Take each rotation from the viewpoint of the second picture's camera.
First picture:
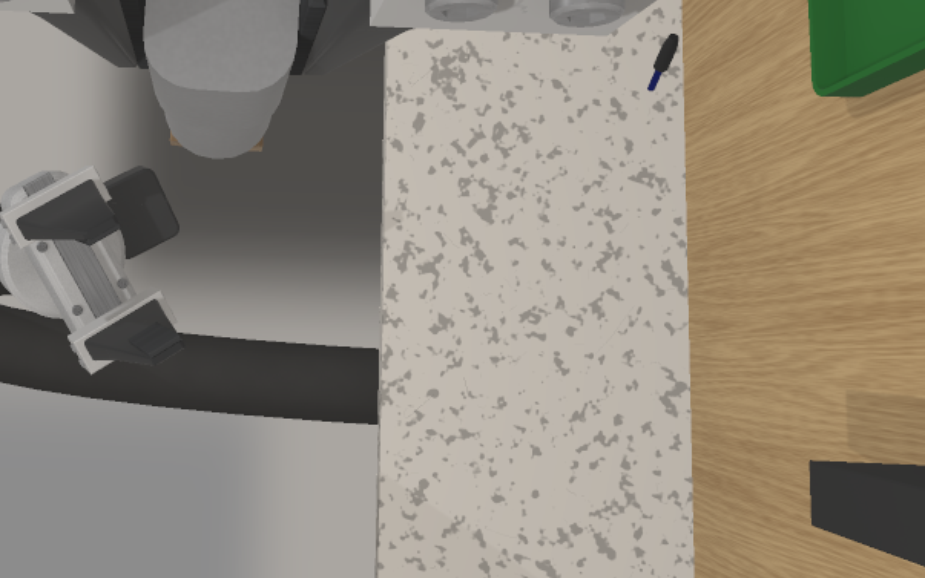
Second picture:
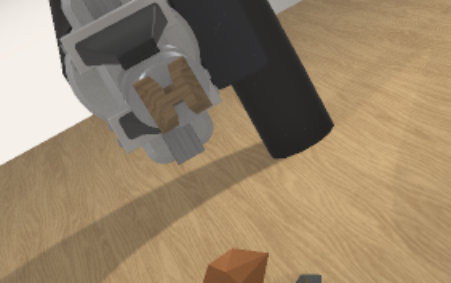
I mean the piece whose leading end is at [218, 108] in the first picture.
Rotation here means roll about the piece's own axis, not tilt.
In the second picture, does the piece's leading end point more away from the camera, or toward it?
Toward
